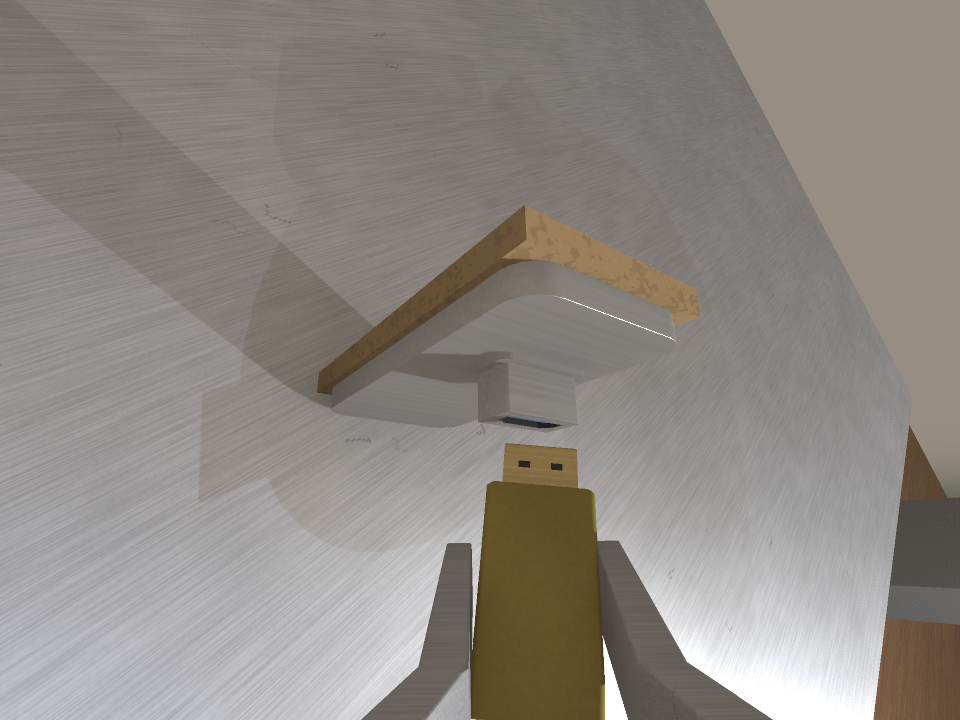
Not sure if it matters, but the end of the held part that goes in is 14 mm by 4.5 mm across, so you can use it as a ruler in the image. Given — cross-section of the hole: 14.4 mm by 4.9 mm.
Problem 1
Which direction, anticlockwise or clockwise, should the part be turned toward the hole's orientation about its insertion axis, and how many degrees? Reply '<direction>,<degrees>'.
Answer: clockwise,37

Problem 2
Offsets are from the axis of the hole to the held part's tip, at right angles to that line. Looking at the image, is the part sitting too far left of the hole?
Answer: No

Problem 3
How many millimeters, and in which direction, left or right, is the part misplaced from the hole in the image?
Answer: 2 mm, right

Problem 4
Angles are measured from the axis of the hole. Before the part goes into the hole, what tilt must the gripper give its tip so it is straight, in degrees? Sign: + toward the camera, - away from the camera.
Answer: +18°

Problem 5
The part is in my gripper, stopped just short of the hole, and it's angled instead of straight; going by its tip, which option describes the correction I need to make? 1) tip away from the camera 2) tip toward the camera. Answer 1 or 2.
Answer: 2

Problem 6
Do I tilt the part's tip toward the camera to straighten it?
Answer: Yes.

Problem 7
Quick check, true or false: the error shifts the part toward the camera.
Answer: True

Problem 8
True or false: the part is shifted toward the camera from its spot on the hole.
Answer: True

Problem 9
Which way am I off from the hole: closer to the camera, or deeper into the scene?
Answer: Closer to the camera.

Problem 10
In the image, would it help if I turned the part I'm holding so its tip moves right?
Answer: No

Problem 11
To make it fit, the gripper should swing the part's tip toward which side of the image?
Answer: Left
